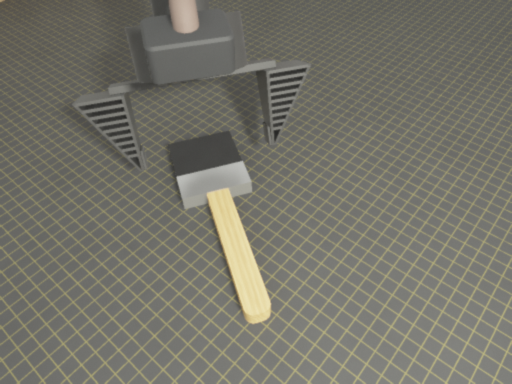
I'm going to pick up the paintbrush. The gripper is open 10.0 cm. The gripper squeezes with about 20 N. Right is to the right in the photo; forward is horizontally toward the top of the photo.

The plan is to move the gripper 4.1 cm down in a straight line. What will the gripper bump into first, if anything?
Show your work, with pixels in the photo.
Path of the gripper's tip: (208, 154) to (213, 188)
Height above the table: 3.1 cm to -1.0 cm
After 2.8 cm, a finger hits the table at (267, 162).
Answer: The table
